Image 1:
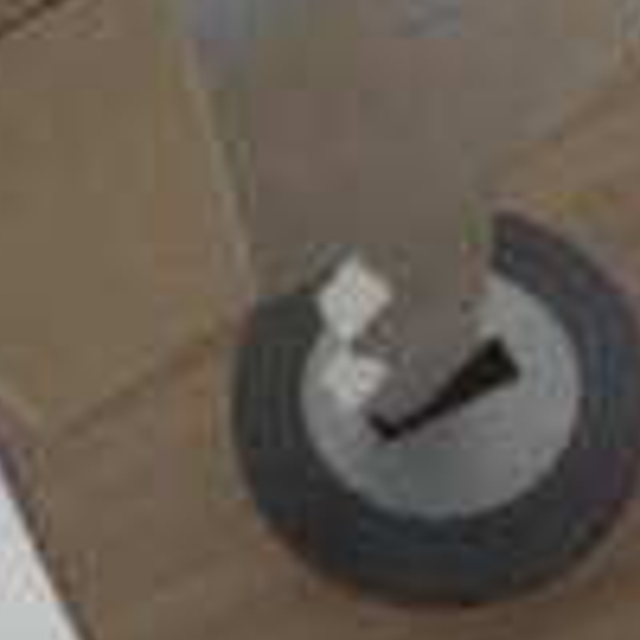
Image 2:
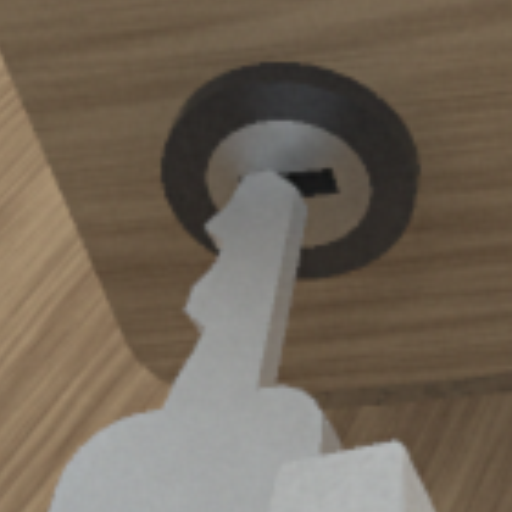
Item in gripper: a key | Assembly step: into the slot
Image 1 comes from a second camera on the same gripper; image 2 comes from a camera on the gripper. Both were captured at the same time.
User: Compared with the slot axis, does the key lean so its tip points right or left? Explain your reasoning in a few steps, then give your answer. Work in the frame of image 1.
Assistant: Tip at (399, 391)
30 mm back along its center line: (406, 99)
If it were straight, that would be at (367, 49)
The difference has a component of 35.6 px right
At about 27.55 px/mm, that's 35.6 / 27.55 = 1.3 mm
Its tail end leans asin(1.3 / 30) = 2° that way, so its tip points left
Answer: left

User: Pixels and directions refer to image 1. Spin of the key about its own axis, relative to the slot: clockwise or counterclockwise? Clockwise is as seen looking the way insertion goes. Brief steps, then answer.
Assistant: Across its tip, its midline runs from (380, 404) to (418, 379)
Matched to the slot, that would run from (378, 401) to (419, 381)
So it's rolled about 8° counterclockwise
Answer: counterclockwise

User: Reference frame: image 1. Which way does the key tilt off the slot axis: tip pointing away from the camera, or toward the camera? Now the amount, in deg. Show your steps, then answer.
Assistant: If it were straight, the key would be seen about 25° from end-on
It's seen about 21° from end-on
Its tail end leans 25 - 21 = 4° toward the camera, so its tip points away from the camera
Answer: away, 4°

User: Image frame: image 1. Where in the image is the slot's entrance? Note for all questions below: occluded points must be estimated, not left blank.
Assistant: (441, 389)

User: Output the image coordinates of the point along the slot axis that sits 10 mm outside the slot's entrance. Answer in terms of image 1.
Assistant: (436, 297)

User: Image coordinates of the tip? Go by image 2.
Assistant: (263, 182)

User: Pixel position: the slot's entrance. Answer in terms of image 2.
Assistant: (289, 185)

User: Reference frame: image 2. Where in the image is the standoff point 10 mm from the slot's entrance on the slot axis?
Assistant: (267, 265)

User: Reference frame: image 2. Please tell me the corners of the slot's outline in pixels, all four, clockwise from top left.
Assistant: (238, 177), (332, 167), (339, 193), (247, 203)

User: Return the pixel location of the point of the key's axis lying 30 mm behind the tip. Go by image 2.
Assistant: (195, 488)

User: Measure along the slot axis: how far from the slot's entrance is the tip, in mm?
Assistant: 0.3 mm

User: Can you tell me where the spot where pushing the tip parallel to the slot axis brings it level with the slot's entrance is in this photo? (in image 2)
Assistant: (264, 181)

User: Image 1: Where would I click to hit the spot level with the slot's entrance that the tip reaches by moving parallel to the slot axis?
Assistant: (399, 393)

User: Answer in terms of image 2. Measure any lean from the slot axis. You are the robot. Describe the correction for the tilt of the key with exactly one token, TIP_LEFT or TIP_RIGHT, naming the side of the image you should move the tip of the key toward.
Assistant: TIP_RIGHT
